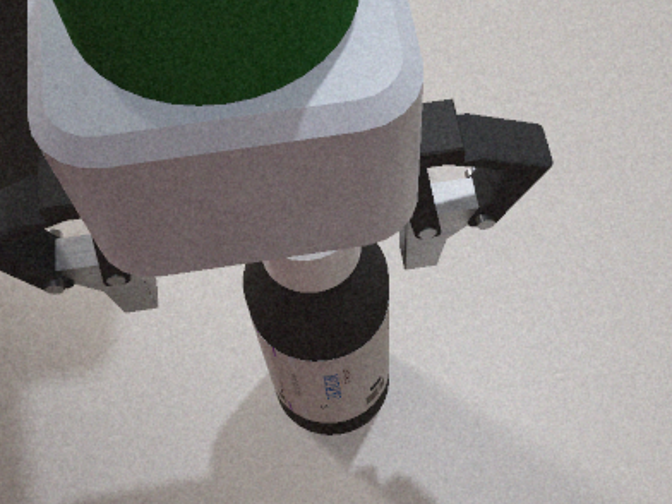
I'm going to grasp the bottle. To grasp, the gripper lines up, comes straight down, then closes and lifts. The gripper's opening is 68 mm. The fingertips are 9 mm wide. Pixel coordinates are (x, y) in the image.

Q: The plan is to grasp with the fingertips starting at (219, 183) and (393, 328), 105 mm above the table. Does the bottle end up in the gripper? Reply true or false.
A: true
